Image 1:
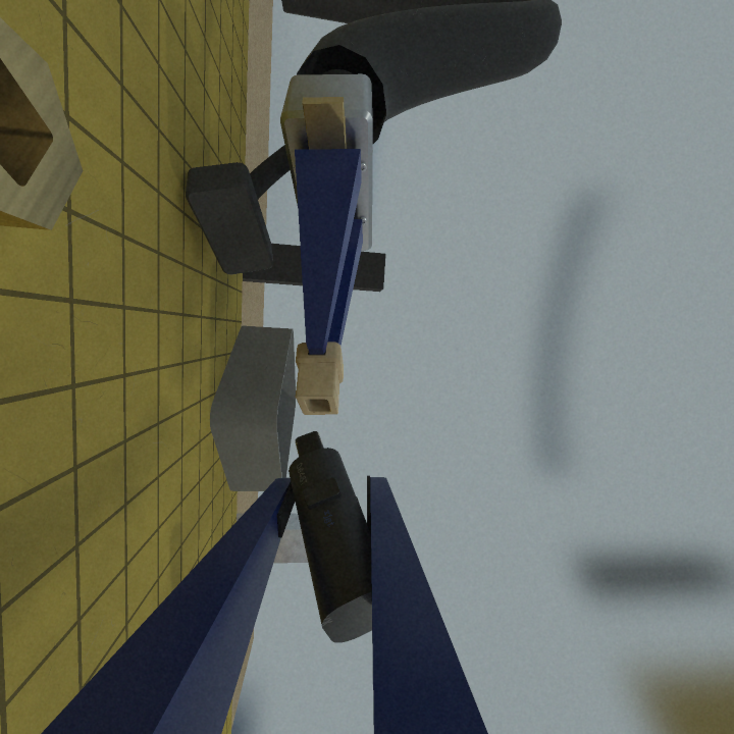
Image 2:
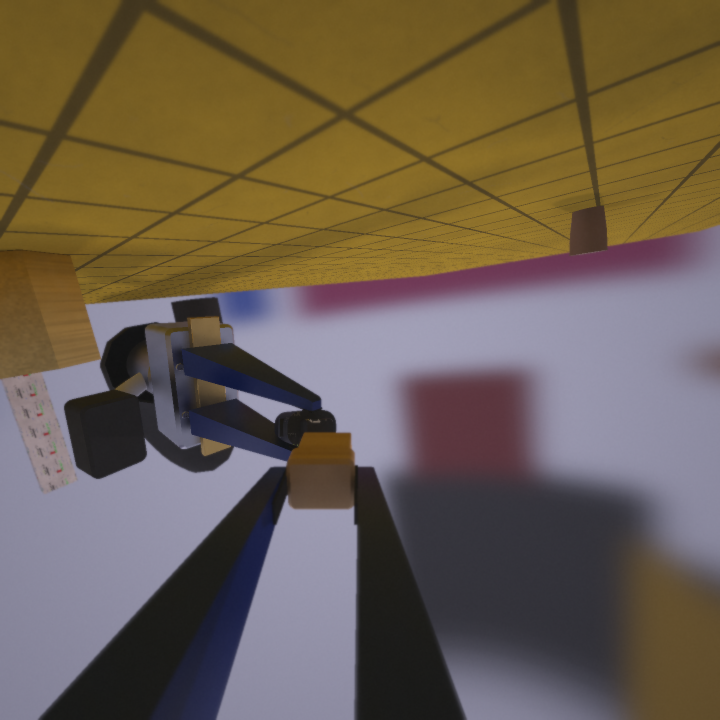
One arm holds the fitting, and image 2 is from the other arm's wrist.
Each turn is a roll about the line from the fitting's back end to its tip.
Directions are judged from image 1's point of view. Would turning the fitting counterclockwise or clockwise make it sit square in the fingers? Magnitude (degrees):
Clockwise, 8°
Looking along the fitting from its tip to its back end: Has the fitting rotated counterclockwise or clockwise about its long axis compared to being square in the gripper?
Clockwise
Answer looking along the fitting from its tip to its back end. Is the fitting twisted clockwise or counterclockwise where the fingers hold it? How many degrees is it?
Clockwise, 8°
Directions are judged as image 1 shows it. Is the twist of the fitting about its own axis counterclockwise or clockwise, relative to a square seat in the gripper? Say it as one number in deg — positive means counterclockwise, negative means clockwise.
8
